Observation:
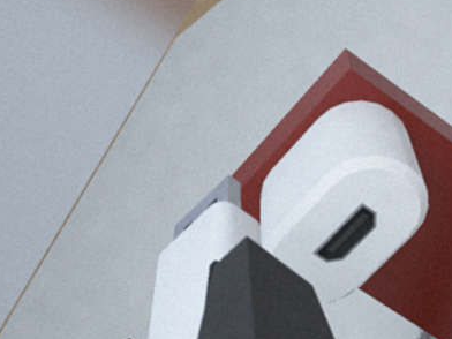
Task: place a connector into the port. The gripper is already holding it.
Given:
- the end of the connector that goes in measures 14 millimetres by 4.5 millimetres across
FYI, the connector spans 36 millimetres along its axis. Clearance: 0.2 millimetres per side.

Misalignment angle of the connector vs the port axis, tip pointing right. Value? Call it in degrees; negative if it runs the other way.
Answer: -2

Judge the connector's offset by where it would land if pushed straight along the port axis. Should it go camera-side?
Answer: No.

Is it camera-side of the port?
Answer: Yes.

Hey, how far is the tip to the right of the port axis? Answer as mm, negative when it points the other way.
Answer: -25.1

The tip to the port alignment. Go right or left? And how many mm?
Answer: right, 25.1 mm

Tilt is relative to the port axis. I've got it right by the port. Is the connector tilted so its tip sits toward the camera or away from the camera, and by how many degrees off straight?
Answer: Tip toward the camera, 2°

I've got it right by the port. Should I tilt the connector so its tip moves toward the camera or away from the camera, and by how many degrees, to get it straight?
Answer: Tip away from the camera, 2°

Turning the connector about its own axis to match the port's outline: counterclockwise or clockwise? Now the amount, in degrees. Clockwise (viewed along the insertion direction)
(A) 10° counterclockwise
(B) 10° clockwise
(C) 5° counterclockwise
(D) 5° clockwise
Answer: C

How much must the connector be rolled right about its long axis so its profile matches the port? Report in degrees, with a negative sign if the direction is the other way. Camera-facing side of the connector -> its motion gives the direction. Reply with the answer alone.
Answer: -5
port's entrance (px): (348, 235)
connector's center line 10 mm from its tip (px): (209, 246)
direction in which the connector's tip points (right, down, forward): [-0.05, -0.39, 0.92]
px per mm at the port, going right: 5.0
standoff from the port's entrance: 15.2 mm
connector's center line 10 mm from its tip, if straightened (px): (206, 244)
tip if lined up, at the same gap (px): (356, 290)
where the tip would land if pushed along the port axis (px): (216, 157)
